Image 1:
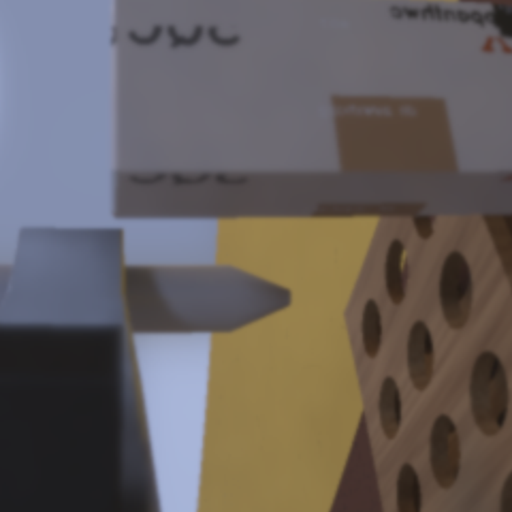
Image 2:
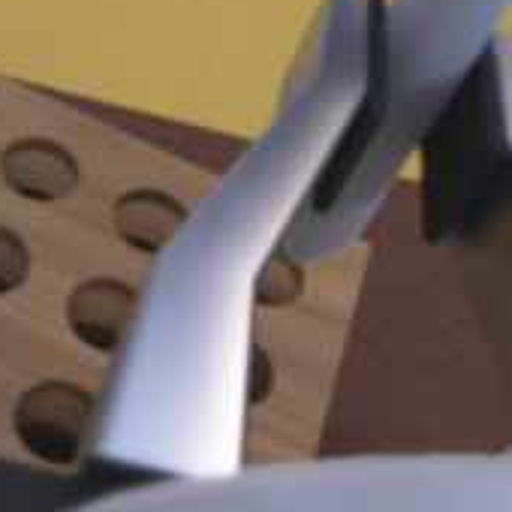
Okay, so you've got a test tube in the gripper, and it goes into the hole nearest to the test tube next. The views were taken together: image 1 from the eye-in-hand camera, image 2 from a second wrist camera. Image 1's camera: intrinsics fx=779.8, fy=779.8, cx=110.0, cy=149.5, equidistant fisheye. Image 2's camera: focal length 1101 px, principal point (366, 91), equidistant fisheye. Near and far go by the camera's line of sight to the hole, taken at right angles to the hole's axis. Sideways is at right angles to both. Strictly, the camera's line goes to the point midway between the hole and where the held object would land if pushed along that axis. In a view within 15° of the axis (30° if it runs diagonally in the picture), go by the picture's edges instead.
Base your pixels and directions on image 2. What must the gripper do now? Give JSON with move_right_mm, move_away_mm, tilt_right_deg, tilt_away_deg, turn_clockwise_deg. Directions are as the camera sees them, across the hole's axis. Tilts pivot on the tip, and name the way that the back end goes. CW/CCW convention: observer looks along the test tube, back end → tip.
{"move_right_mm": 0.9, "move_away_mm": -0.3, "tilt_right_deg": 0, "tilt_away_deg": 0, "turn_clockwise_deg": 0}
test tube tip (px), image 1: (289, 297)
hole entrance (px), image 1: (455, 290)
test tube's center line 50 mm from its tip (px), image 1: (30, 298)
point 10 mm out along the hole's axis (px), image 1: (411, 292)
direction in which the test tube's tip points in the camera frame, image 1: [1.00, 0.01, 0.00]
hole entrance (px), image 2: (232, 368)
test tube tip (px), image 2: (294, 256)
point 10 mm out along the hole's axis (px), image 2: (249, 341)
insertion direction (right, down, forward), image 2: [-0.39, 0.67, 0.63]
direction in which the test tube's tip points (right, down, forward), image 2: [-0.39, 0.67, 0.63]
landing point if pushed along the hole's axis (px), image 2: (228, 365)
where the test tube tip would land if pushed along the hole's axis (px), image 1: (453, 291)
